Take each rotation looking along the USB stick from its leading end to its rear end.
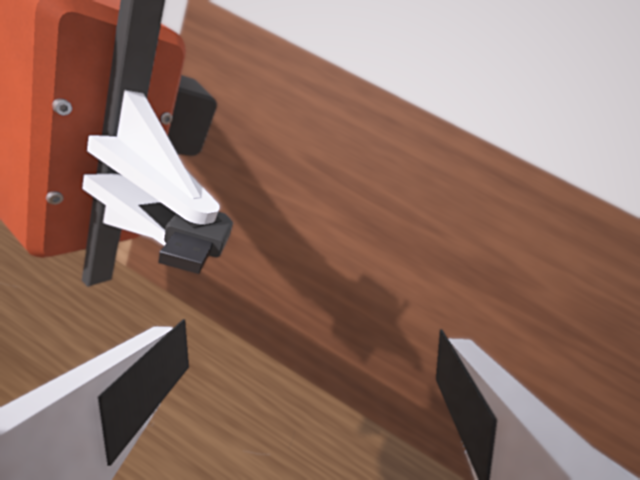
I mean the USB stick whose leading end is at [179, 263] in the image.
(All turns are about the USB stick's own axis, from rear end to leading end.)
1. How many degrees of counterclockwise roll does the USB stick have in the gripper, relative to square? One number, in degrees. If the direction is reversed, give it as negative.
5
